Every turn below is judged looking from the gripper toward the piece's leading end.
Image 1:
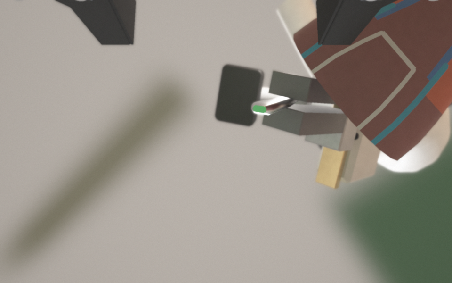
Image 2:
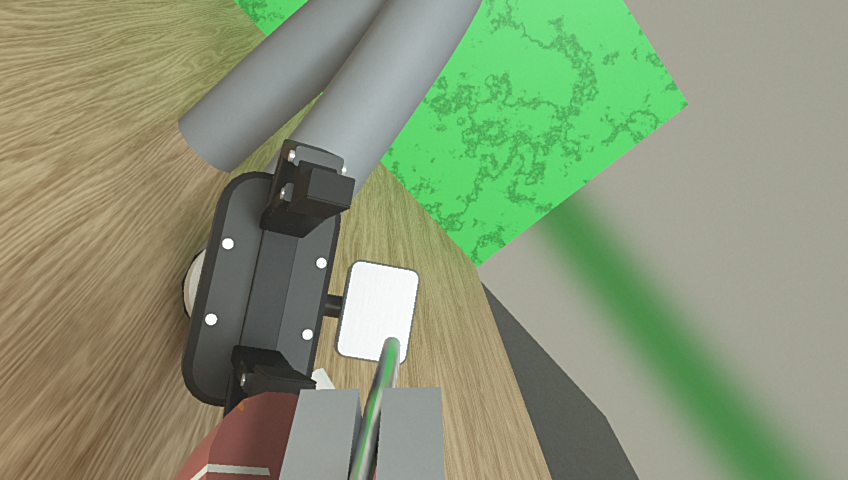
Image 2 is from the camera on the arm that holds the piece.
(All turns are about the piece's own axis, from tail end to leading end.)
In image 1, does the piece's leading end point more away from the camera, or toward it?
Toward
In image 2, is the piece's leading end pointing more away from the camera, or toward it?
Away
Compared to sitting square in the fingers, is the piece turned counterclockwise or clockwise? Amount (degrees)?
Clockwise, 5 degrees
